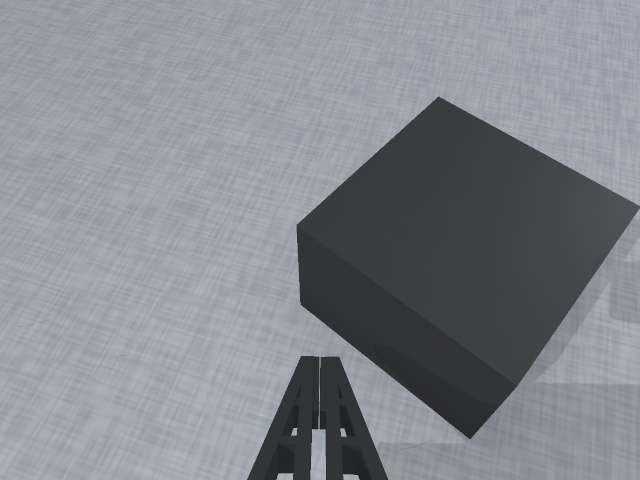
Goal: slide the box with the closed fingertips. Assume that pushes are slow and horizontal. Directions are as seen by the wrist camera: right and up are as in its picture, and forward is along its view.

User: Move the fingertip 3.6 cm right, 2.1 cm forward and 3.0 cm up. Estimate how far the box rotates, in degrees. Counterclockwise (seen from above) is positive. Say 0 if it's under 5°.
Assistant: 0
